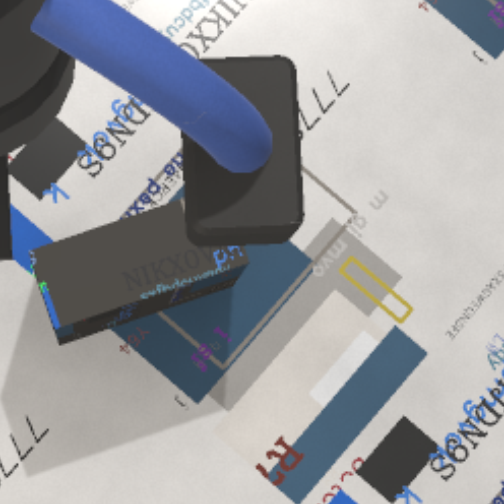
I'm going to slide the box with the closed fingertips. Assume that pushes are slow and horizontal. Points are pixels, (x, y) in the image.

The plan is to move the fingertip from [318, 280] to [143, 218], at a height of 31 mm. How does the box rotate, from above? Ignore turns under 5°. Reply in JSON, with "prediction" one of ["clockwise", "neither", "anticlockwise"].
{"prediction": "anticlockwise"}
